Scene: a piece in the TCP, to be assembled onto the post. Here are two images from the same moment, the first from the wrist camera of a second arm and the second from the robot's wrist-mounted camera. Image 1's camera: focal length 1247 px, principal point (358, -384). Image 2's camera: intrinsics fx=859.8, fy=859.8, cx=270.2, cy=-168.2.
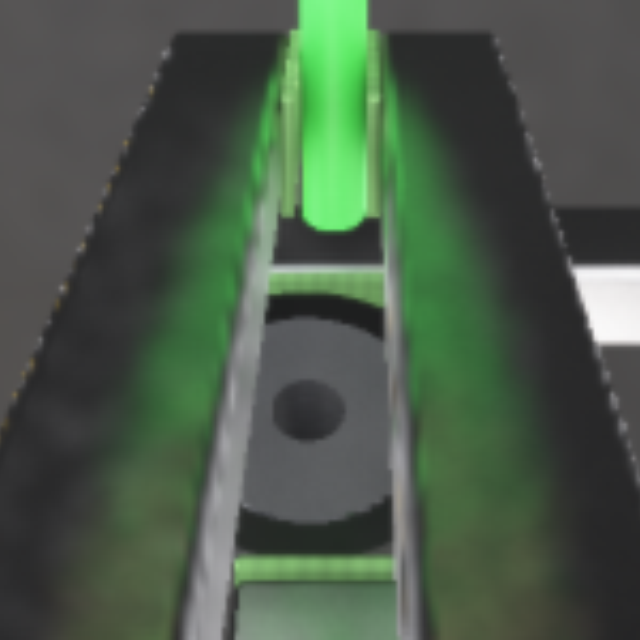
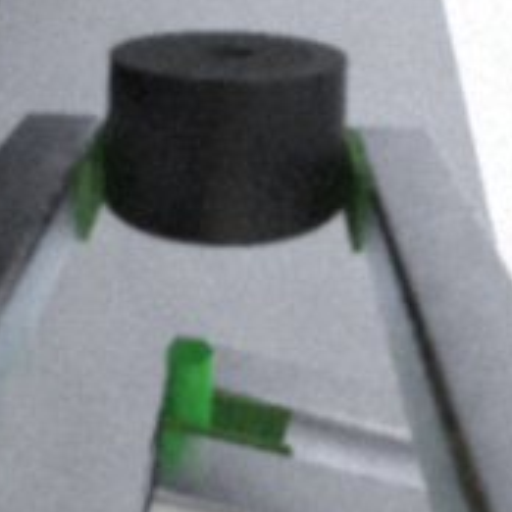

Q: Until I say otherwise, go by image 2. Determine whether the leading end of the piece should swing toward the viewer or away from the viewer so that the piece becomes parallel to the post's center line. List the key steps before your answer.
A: If it were straight, the piece would be seen about 67° from end-on
It's seen about 70° from end-on
Its rear end leans 70 - 67 = 3° away from the viewer, so its leading end points toward the viewer
Final answer: away

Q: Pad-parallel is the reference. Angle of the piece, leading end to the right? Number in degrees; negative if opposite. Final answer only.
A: 1

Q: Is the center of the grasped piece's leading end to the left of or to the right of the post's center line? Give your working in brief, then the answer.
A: Leading end at (224, 198), post at (189, 350)
Gap along the axis ≈ 21.7 mm
Pushed straight on, it lands at (217, 340)
Its miss has a component of 27.3 px to the right
Scale that way ≈ 6.66 px/mm
Offset = 27.3 / 6.66 = 4.1 mm
Final answer: right
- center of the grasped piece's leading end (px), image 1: (307, 409)
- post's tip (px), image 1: (334, 209)
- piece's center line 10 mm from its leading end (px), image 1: (304, 486)
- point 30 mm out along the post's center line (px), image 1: (335, 443)
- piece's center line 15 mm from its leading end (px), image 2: (227, 98)
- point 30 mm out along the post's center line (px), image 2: (199, 149)
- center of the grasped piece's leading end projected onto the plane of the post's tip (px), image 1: (306, 234)

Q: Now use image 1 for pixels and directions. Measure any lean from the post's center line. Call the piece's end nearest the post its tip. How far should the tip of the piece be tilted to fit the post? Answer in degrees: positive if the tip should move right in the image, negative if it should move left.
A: -3°

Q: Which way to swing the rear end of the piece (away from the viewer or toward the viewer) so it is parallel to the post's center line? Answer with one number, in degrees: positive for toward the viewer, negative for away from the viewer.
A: 1
